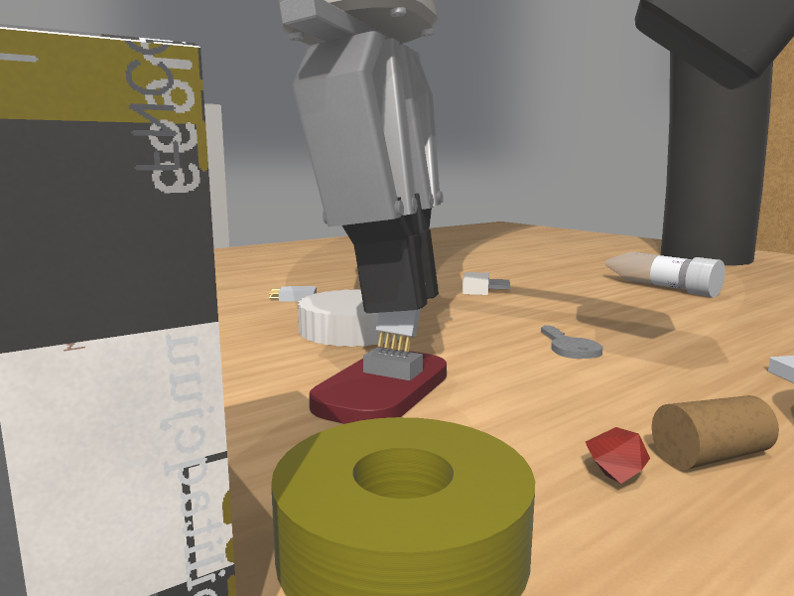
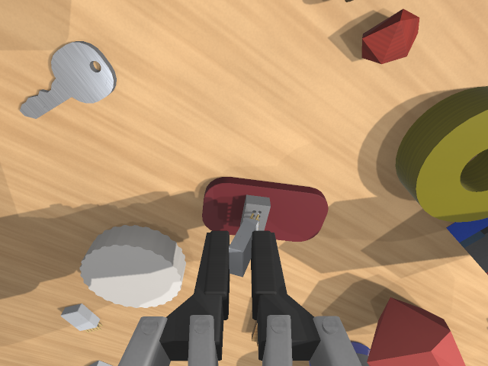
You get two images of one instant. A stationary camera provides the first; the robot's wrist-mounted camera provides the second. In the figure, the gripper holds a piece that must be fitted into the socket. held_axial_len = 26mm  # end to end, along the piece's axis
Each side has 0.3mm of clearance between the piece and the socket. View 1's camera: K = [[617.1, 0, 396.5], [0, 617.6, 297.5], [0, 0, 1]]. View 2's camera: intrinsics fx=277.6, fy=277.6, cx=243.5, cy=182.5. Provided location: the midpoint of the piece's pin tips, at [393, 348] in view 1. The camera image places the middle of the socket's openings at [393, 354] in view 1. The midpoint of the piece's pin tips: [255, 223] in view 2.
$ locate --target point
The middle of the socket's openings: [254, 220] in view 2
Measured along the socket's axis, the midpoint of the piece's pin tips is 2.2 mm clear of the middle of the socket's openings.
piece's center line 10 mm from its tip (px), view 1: [397, 321]
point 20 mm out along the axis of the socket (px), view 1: [393, 301]
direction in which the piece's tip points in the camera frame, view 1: [-0.17, 0.98, -0.07]
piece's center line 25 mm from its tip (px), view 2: [236, 261]
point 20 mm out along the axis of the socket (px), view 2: [256, 252]
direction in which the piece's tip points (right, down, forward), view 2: [0.32, -0.46, 0.83]
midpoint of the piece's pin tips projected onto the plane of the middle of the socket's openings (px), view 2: [254, 220]
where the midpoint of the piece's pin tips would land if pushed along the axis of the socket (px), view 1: [393, 354]
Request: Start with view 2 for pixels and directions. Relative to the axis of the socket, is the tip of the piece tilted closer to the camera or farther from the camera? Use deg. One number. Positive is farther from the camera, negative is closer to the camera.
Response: 6
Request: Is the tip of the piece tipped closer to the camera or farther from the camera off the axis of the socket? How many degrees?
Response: farther, 6°
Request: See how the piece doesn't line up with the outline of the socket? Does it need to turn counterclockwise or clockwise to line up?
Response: clockwise
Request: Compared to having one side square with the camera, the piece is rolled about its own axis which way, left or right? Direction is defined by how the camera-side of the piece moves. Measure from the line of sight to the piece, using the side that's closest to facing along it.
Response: left
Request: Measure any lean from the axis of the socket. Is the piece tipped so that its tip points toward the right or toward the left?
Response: Its tip points toward the right.
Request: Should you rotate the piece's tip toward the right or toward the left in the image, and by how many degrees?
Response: Toward the left, 19°
